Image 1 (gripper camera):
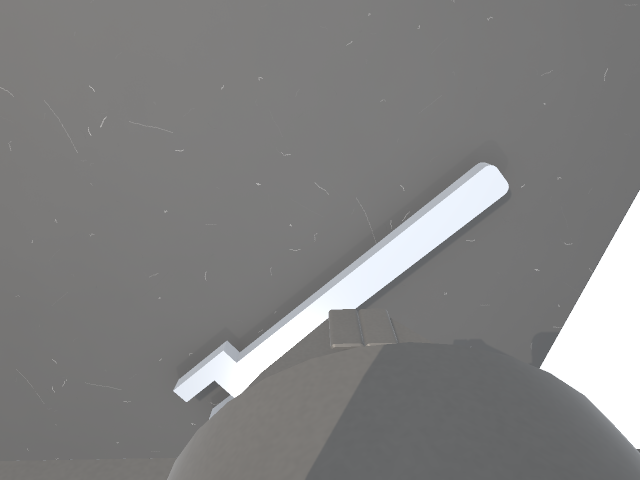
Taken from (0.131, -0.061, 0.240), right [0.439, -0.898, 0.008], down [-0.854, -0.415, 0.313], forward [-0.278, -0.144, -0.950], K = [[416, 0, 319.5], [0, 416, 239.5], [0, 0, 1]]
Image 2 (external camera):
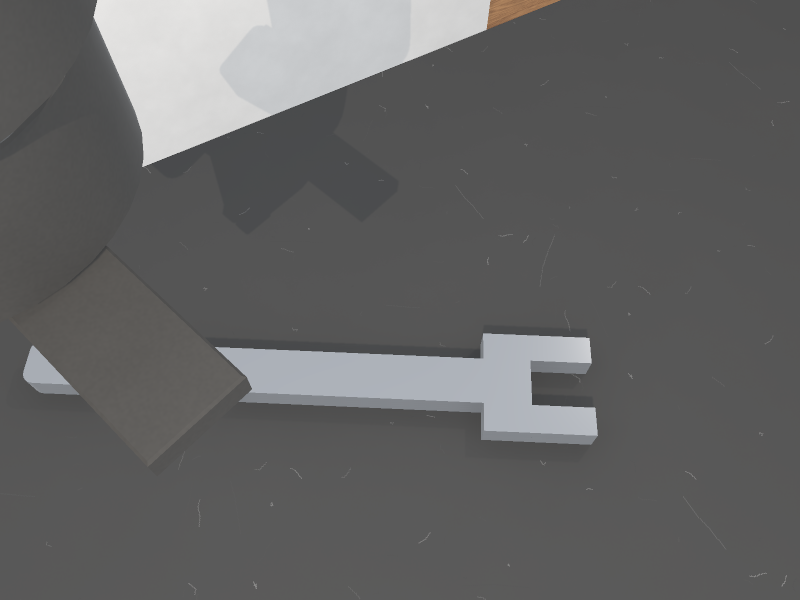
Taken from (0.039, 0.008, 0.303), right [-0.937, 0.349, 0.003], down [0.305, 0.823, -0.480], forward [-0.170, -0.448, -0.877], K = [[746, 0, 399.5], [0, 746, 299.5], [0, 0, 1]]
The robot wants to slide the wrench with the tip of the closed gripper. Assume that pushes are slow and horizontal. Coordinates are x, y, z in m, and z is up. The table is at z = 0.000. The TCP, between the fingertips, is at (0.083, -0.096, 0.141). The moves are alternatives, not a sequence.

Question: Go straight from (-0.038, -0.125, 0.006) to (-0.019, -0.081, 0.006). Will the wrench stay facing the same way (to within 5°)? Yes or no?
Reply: No

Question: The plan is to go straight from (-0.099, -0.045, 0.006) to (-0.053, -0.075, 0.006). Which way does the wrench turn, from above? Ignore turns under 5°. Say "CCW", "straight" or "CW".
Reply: straight

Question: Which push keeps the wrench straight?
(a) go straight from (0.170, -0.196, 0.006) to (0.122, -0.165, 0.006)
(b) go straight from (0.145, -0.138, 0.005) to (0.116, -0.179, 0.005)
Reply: (a)

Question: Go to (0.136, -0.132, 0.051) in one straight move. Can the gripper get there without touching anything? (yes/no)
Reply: yes

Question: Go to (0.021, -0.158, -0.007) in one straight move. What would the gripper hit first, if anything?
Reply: The table

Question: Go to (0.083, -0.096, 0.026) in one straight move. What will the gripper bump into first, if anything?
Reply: Nothing
